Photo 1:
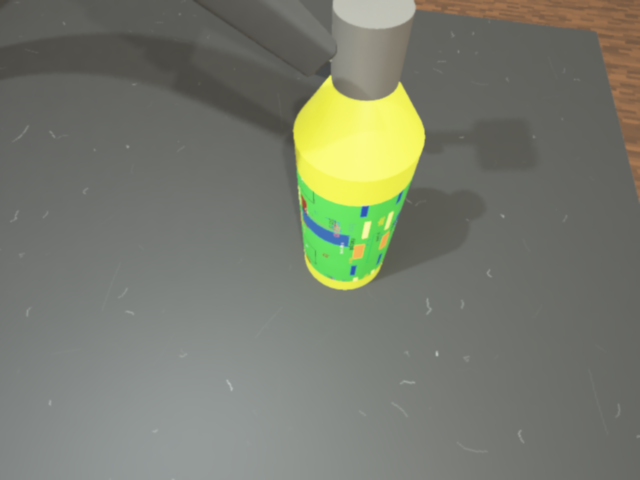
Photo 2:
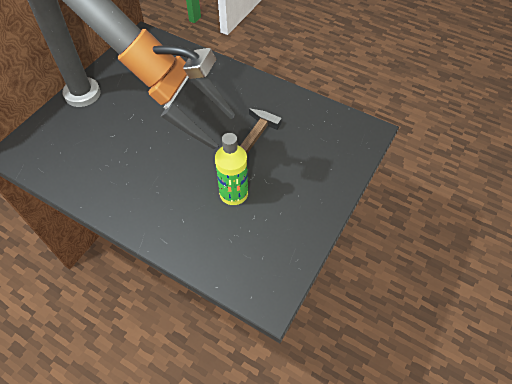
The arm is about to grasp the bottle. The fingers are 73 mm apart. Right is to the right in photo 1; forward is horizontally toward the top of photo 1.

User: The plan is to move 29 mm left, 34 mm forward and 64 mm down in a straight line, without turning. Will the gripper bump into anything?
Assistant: No
